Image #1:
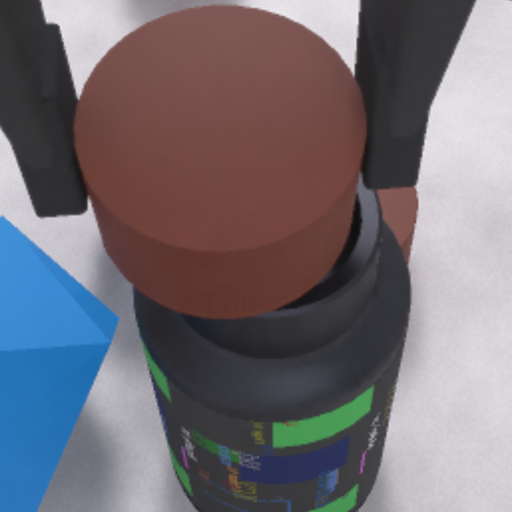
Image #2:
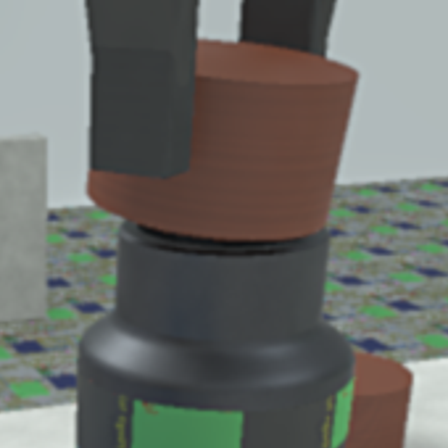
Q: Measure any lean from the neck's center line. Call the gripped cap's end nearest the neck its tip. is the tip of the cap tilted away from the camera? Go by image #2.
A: yes
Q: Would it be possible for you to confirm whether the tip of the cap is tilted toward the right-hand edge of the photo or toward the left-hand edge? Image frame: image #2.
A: It is tilted toward the left-hand edge.
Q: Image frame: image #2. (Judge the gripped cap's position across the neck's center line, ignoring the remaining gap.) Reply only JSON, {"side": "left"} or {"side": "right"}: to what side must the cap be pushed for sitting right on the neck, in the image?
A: {"side": "right"}
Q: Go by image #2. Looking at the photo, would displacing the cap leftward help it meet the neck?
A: No
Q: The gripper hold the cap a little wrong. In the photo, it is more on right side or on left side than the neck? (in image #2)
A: Left side
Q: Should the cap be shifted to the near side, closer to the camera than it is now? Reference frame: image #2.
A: No
